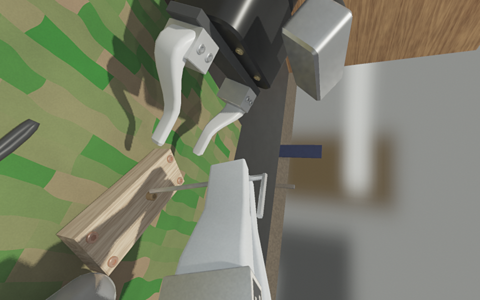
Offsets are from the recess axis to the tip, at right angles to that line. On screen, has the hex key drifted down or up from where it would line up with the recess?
Up
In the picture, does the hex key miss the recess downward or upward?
It misses upward in the picture.
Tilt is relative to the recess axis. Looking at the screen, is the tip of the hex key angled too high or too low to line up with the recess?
Too low
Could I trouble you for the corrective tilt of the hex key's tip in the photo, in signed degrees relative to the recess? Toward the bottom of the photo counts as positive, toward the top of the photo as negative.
-11°
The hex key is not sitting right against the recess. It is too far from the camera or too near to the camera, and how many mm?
Too near to the camera, by 4.7 mm.
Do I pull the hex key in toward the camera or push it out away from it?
Push it out away from the camera, 4.7 mm.
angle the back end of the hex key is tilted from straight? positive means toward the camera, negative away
-2°
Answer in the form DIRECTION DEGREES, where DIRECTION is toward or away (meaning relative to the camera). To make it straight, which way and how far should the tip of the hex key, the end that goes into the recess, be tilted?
away 2
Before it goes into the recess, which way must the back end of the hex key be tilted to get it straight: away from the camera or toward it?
The back end must be tilted 2° toward the camera.
